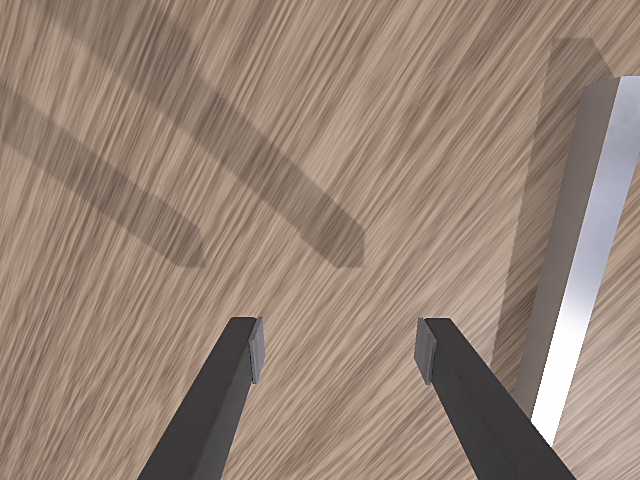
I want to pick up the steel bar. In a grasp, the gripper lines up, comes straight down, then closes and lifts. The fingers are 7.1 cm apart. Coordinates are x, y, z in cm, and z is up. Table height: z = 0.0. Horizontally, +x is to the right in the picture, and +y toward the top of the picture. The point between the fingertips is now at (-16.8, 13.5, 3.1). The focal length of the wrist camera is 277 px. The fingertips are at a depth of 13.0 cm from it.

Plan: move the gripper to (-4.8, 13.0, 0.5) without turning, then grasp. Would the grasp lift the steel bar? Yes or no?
Yes

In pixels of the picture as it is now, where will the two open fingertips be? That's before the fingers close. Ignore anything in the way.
(488, 317) and (617, 318)

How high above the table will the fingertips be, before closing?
0.5 cm

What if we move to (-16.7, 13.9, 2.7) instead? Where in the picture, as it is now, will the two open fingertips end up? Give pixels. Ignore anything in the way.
(267, 324) and (415, 325)

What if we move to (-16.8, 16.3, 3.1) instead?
(260, 283) and (421, 283)
